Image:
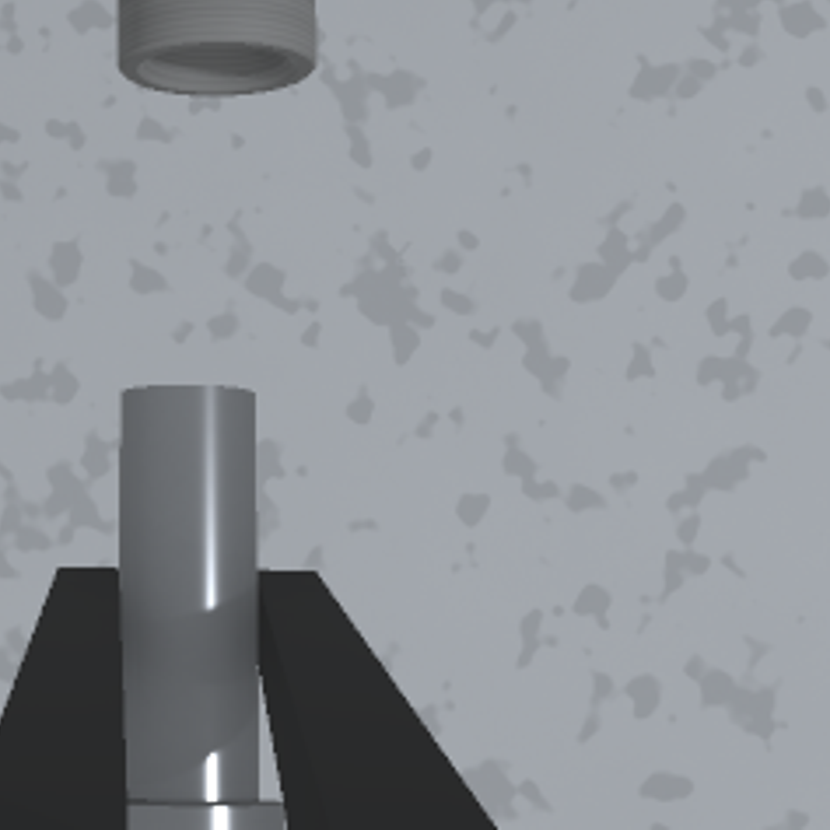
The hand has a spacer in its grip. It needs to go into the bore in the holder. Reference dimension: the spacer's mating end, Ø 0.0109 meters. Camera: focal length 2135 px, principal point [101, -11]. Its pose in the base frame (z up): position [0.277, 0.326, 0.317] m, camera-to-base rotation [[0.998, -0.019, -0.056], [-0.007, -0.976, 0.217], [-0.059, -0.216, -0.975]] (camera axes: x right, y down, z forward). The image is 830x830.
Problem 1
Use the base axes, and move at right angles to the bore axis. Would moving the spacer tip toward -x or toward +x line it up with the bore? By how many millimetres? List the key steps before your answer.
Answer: Move to the right ≈ 2.9 mm, along [1.00, 0.00, -0.01]
Move further from the camera ≈ -3.0 mm, along [-0.01, -0.11, -0.99]
x: 2.9 × 1.0 + -3.0 × -0.01 = 2.9 mm
So: 2.9 mm +x

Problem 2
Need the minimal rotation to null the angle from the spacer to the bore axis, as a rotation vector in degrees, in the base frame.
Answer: [-1, 0, 1]

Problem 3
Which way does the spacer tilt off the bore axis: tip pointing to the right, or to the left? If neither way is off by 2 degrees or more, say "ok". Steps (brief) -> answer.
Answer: Tip at [187, 393]
30 mm back along its center line: [188, 787]
If it were straight, that would be at [192, 788]
The difference has a component of 4.7 px to the left
At about 13.04 px/mm, that's 4.7 / 13.04 = 0.4 mm
Its rear end leans asin(0.4 / 30) = 1° that way, so its tip points to the right
So: ok

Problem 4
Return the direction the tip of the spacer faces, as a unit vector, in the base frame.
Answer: [0.01, 1.00, -0.10]

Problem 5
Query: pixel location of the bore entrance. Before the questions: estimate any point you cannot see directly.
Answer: [217, 70]

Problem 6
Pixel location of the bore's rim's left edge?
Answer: [148, 71]

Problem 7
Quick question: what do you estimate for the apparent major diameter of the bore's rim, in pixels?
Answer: 138

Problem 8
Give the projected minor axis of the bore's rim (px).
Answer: 39

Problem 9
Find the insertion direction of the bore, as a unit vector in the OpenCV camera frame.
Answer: [0.00, -0.95, 0.32]

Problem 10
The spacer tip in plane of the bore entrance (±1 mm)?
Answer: no

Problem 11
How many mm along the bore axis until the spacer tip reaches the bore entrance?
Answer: 26.4 mm

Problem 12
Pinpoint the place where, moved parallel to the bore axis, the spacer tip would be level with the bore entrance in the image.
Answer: [183, 80]
